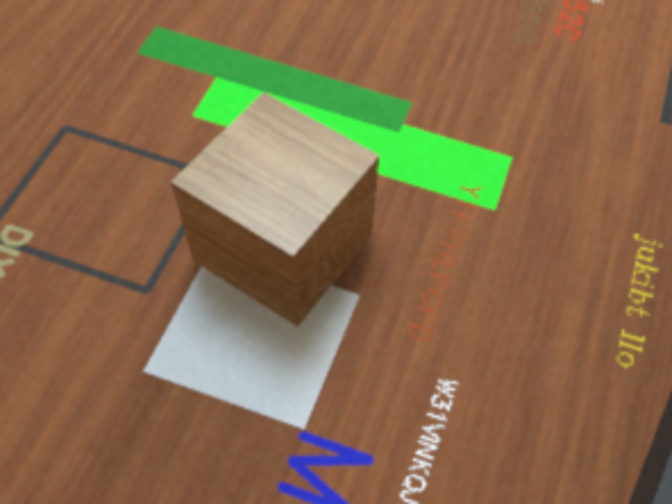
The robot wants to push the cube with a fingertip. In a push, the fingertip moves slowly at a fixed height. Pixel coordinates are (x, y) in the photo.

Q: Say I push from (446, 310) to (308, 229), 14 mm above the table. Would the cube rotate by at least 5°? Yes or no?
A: No
